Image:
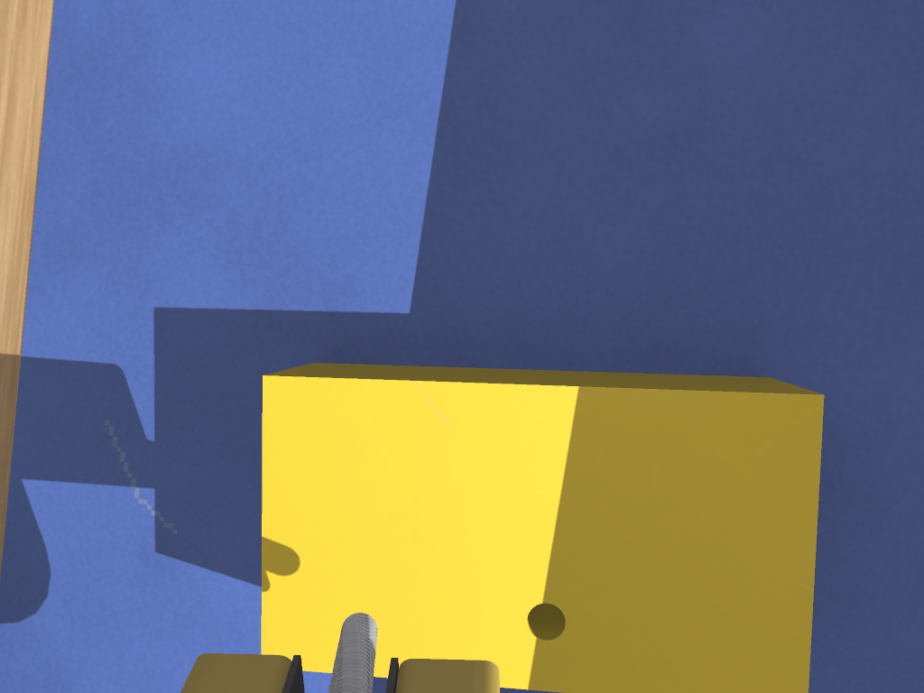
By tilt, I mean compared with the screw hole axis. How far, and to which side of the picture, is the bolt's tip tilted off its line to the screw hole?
11° to the left
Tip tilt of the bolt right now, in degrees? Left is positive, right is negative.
+11°
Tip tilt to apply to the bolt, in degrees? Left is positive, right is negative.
-11°
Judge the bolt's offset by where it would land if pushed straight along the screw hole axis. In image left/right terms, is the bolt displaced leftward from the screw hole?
Yes
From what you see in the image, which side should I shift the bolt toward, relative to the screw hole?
The right
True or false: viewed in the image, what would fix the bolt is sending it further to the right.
True
